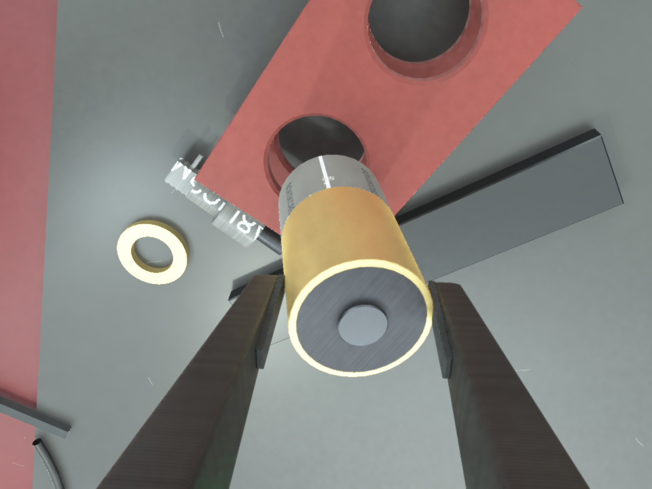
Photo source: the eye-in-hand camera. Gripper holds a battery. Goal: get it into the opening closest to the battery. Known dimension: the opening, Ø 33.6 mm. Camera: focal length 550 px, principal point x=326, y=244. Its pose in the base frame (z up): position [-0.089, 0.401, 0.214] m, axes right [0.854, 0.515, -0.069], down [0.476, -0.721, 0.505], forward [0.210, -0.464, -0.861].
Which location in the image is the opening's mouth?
x=316, y=165

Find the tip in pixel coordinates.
x=330, y=203

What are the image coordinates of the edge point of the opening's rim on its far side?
x=309, y=209

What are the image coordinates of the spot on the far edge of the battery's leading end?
x=322, y=247

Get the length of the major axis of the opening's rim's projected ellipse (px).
100

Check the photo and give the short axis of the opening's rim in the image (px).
93

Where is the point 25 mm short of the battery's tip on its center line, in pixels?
x=340, y=242

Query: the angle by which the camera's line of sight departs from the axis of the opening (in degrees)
23

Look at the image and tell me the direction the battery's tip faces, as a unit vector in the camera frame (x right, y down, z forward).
[-0.11, -0.50, 0.86]

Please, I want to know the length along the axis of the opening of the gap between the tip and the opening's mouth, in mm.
15

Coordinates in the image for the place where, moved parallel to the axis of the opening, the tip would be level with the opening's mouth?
x=332, y=184

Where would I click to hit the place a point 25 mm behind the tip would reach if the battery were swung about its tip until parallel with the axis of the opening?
x=324, y=242

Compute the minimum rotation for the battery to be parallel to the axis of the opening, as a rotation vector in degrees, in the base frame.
[5, -9, 0]

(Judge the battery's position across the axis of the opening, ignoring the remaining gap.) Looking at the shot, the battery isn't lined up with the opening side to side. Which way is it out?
Right

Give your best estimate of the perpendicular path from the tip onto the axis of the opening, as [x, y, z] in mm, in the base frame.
[-8.2, 2.8, 0.0]

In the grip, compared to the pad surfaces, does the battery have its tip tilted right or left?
left

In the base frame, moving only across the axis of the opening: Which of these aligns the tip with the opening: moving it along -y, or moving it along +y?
+y

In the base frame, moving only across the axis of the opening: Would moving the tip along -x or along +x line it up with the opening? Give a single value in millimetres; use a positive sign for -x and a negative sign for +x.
8

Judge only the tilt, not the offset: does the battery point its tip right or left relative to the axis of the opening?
left

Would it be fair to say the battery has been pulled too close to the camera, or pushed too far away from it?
pushed
